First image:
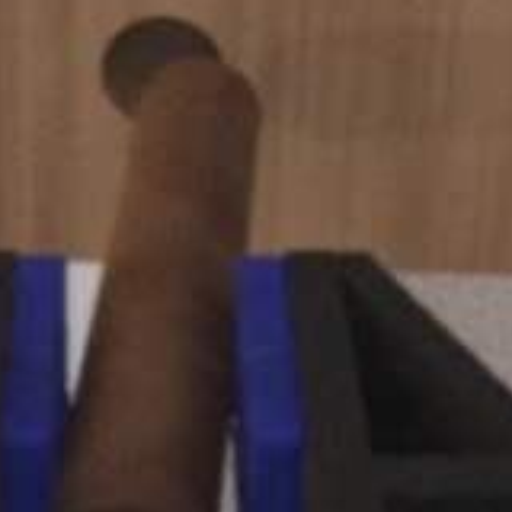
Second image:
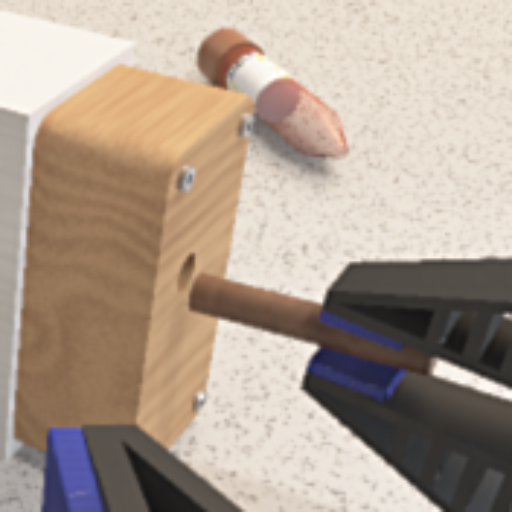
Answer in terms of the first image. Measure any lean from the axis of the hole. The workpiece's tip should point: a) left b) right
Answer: a
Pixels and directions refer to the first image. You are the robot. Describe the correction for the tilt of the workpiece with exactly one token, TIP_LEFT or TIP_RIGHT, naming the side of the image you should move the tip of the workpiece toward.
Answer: TIP_LEFT
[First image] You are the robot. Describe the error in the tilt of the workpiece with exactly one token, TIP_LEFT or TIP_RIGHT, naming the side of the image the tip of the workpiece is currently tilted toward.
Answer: TIP_RIGHT
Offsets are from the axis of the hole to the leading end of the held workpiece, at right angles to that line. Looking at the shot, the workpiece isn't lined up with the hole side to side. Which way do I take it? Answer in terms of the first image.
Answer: Left
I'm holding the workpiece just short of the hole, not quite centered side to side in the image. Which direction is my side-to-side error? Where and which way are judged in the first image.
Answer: Rightward.
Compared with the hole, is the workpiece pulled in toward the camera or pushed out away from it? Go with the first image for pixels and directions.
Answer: Pushed out
